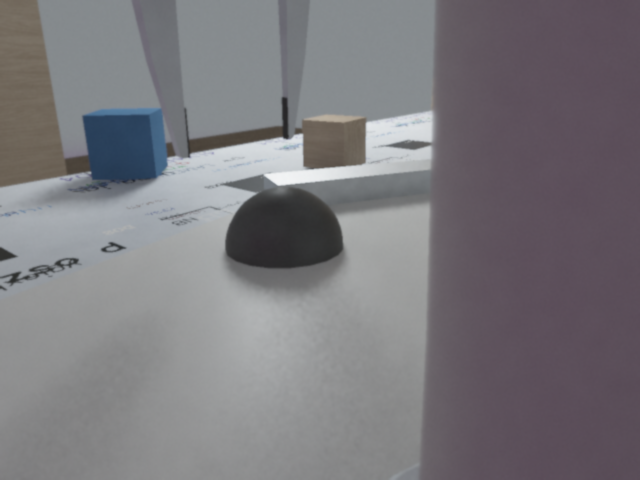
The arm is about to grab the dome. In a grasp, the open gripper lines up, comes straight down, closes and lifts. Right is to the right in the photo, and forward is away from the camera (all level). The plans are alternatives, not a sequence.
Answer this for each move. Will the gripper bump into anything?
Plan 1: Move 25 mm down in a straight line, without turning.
No.
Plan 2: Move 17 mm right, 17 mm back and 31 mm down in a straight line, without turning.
No.
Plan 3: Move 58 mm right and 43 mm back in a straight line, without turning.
No.
